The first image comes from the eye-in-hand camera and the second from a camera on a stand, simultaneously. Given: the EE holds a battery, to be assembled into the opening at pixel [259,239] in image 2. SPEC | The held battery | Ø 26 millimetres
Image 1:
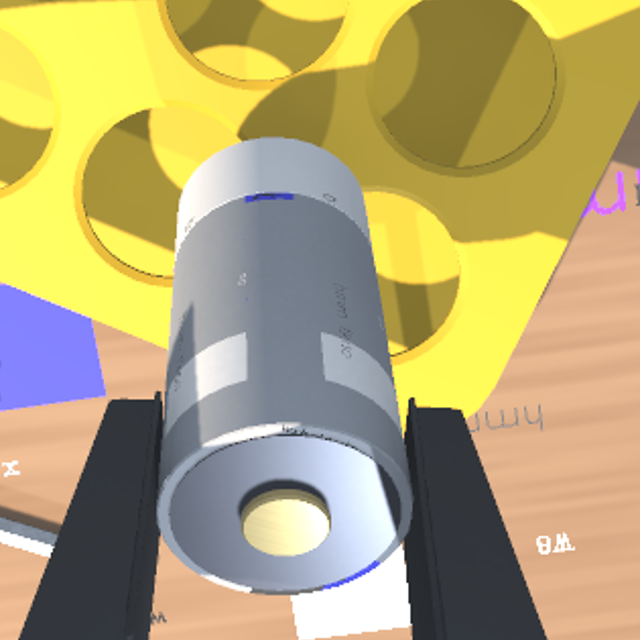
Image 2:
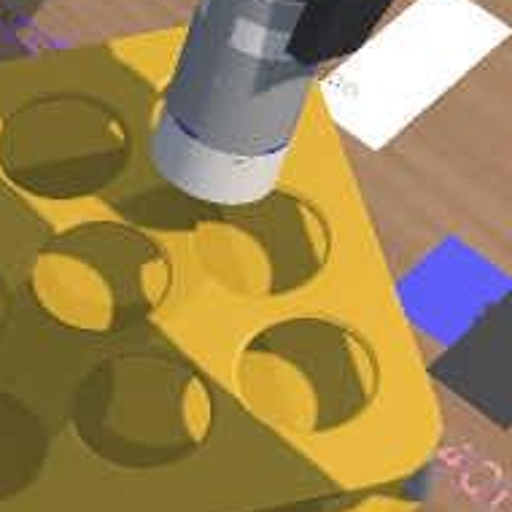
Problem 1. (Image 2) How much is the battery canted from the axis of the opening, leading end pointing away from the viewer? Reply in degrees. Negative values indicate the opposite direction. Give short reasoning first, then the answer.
Leading end at (213, 162)
30 mm back along its center line: (254, 44)
If it were straight, that would be at (216, 66)
The difference has a component of 29.4 px away from the viewer
At about 4.04 px/mm, that's 29.4 / 4.04 = 7.3 mm
Its rear end leans asin(7.3 / 30) = 14° that way, so its leading end points toward the viewer
So: -14
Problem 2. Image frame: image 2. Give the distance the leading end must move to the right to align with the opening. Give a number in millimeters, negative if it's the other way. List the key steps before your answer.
Leading end at (213, 162), opening at (259, 239)
Gap along the axis ≈ 9.7 mm
Pushed straight in, it lands at (212, 191)
Its miss has a component of 49.9 px to the left
Scale that way ≈ 5.0 px/mm
Offset = 49.9 / 5.0 = 10.0 mm
So: 10.0
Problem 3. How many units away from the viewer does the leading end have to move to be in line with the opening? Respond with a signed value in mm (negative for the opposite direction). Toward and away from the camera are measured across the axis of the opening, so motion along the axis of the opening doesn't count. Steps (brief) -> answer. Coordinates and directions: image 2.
Image 2: leading end at (213, 162), opening at (259, 239)
Image 1: leading end at (271, 214), opening at (170, 195)
Let g be the gap along the axis, d the offset away from image 2's camera, and s the offset to the right in image 2
s ≈ -10.0 mm
In image 2 it looks 14.7 mm out along the axis: 0.59 g + 0.81 d + 0.01 s = 14.7
In image 1 it looks 14.3 mm across the axis (right is positive): 0.92 d - 0.39 s = 14.3
Solving: g = 9.6 mm, d = 11.3 mm
So: -11.3
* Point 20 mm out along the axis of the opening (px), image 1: (156, 239)
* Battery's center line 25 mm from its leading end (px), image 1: (277, 341)
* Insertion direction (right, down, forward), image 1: [0.02, -0.19, 0.98]
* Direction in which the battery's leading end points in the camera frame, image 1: [-0.02, -0.51, 0.86]
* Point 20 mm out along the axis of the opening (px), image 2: (263, 178)
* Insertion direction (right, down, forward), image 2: [-0.04, 0.59, 0.80]
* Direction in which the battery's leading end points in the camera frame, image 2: [-0.28, 0.74, 0.61]
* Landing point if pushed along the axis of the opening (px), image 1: (272, 194)
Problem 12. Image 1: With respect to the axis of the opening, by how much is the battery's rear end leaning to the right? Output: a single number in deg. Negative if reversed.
5
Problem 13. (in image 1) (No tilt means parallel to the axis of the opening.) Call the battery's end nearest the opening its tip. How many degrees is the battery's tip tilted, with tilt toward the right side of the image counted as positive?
-5°
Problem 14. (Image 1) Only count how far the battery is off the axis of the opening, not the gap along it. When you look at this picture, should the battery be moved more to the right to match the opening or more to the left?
left
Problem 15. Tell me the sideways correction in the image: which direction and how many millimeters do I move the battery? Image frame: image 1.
Left, 14.8 mm
